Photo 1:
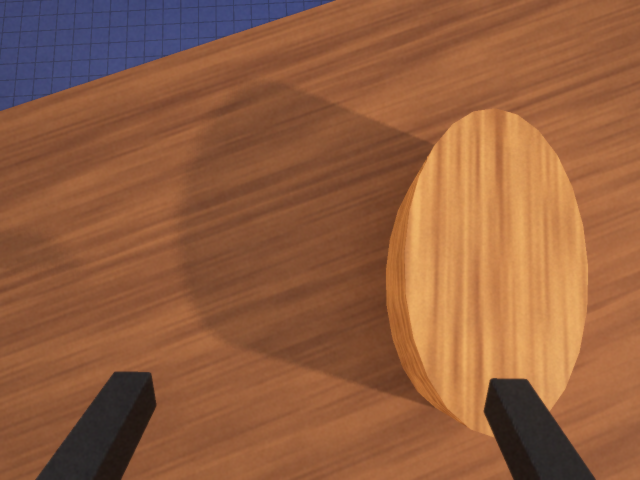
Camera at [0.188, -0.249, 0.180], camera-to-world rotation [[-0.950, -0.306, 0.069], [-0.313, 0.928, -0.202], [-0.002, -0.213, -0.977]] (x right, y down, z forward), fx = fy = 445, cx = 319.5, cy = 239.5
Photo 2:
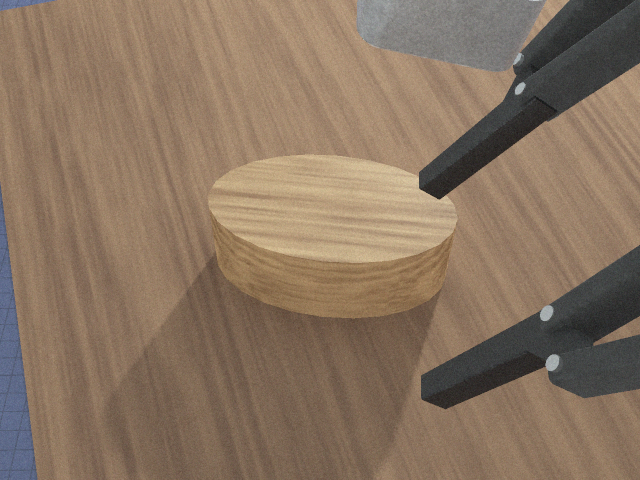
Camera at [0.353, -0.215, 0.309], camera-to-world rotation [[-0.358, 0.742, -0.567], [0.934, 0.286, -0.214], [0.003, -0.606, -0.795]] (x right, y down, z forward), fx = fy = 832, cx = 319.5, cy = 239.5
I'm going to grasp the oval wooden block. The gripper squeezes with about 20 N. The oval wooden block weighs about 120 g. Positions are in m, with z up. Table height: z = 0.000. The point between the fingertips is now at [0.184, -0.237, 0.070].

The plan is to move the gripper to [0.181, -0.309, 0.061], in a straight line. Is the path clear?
Yes

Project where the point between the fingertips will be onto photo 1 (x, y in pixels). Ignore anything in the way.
[411, 143]
